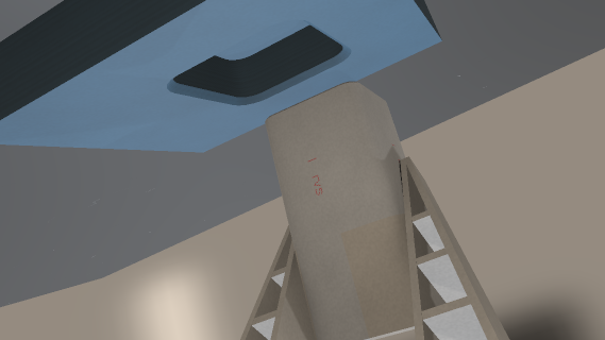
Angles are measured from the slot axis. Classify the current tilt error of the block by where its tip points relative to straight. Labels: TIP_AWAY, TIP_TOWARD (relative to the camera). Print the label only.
TIP_AWAY
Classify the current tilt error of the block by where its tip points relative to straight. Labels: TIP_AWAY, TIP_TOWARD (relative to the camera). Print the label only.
TIP_AWAY
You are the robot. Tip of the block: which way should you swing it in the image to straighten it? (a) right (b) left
b
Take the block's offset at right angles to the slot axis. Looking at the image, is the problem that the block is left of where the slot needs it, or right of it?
It's right of it.
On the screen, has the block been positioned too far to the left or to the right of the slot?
It has been positioned too far to the right.
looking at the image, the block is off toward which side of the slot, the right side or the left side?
the right side
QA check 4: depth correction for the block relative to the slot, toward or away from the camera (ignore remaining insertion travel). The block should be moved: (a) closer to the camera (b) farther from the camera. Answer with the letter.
a
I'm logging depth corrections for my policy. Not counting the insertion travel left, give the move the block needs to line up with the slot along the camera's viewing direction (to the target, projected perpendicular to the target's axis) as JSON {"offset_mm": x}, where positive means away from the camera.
{"offset_mm": -40.8}
